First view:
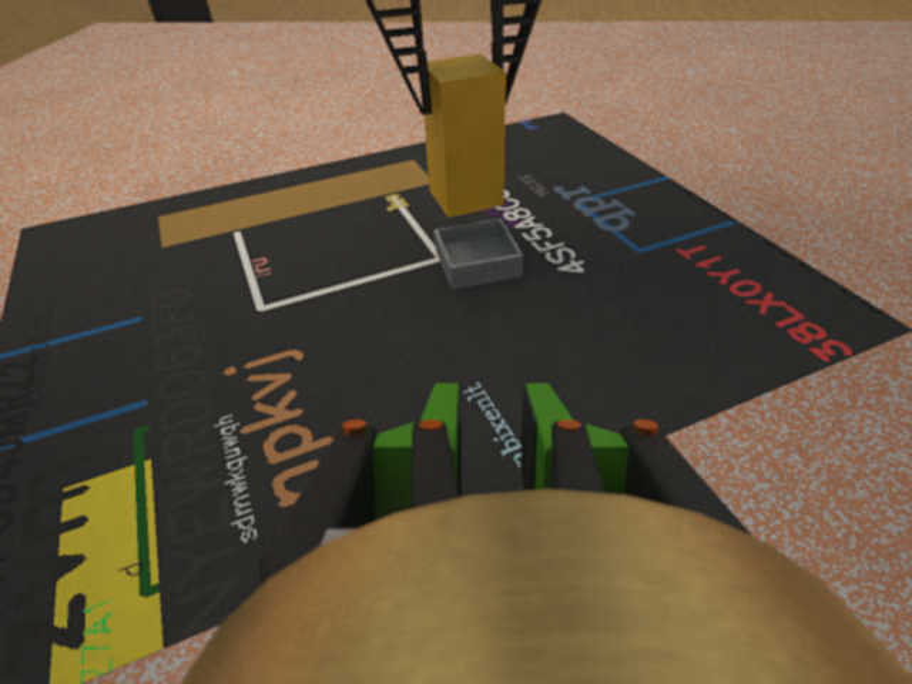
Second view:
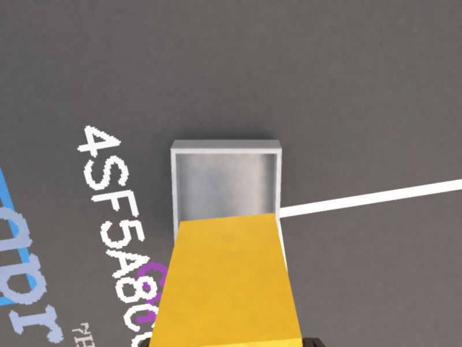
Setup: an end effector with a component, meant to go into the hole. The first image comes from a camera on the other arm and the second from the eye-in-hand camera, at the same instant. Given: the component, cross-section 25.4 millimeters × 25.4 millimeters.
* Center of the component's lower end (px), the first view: (466, 198)
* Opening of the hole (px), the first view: (477, 241)
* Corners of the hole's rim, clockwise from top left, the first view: (437, 230), (499, 220), (519, 253), (452, 265)
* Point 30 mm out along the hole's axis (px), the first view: (475, 178)
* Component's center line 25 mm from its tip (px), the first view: (464, 142)
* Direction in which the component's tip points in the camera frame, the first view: [0.03, 0.73, 0.69]
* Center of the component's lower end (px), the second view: (232, 259)
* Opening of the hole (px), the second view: (226, 201)
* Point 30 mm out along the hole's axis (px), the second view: (225, 245)
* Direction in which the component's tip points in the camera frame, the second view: [0.00, -0.30, 0.95]
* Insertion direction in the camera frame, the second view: [0.00, -0.30, 0.95]
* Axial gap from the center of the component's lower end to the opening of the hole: 15.7 mm
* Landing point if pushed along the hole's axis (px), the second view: (232, 235)
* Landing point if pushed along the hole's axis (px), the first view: (467, 229)
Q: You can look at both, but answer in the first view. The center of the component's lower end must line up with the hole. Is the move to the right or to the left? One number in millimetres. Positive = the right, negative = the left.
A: +4.4
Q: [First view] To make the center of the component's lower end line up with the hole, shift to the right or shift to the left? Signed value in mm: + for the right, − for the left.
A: +4.4
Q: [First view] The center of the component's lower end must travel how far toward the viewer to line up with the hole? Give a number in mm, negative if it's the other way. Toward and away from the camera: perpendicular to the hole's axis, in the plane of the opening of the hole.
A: +10.4
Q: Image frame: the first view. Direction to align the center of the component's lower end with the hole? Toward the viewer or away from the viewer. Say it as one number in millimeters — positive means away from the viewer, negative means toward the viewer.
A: -10.4
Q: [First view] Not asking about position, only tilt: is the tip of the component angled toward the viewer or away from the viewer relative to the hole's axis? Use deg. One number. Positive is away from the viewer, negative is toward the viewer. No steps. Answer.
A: 0
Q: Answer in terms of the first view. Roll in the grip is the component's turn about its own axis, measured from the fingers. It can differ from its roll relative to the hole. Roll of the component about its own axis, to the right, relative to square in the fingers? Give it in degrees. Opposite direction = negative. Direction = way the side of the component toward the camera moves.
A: +6
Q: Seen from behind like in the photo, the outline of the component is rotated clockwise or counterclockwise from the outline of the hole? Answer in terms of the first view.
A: counterclockwise
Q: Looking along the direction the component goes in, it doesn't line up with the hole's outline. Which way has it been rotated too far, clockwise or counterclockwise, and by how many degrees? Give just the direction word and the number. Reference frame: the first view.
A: counterclockwise 6
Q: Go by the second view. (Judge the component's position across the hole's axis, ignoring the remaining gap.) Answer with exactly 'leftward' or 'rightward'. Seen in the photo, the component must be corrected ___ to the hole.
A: leftward
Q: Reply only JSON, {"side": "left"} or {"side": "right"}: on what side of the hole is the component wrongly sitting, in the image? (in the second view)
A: {"side": "right"}
